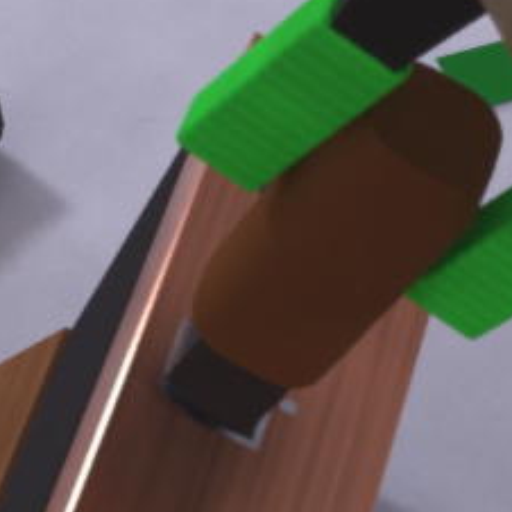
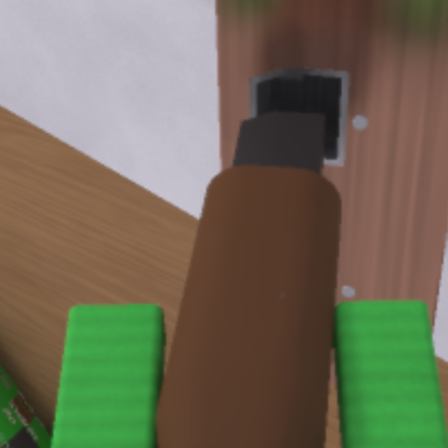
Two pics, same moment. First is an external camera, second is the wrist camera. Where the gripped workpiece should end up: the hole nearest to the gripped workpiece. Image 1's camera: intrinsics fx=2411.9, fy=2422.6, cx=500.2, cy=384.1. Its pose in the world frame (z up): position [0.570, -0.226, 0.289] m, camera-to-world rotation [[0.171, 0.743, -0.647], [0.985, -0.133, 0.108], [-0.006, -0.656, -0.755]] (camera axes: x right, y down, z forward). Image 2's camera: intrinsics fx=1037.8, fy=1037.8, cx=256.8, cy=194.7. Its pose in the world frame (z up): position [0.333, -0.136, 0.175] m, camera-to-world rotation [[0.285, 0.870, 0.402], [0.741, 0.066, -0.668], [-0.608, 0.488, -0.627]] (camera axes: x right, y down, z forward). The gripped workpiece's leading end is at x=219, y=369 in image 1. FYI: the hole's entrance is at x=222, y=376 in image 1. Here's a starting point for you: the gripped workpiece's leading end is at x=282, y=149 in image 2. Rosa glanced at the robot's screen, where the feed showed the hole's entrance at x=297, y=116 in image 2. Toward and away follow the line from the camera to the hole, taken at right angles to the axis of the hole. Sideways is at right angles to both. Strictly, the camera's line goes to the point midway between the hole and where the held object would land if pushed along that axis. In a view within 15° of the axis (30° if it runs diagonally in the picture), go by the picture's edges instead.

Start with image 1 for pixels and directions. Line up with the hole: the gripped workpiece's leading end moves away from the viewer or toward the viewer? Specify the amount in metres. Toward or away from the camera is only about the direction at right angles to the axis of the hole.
0.0029 m away

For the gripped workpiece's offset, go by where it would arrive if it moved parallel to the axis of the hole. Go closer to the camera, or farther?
Farther.

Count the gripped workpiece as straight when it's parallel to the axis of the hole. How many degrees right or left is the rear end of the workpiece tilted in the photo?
4.1° right.

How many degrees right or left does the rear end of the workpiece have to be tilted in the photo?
4.1° left.

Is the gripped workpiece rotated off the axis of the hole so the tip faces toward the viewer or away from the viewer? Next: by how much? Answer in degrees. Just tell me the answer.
2.6 deg away

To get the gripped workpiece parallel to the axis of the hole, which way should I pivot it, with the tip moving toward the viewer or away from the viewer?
toward

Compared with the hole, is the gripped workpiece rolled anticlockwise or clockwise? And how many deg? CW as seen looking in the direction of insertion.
0.1 deg anticlockwise

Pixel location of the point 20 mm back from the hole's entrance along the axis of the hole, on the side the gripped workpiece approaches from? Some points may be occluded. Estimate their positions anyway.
x=288, y=282

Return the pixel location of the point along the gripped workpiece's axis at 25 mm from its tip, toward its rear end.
x=313, y=264

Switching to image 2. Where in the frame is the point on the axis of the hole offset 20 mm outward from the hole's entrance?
x=274, y=205

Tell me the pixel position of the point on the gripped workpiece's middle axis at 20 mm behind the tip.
x=267, y=252

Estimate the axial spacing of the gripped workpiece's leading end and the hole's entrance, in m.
0.0043

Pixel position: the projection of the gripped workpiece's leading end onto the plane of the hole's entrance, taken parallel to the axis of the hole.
x=287, y=131

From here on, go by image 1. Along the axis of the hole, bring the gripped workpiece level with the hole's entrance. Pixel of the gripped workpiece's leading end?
x=205, y=389

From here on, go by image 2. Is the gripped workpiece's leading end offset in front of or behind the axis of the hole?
behind
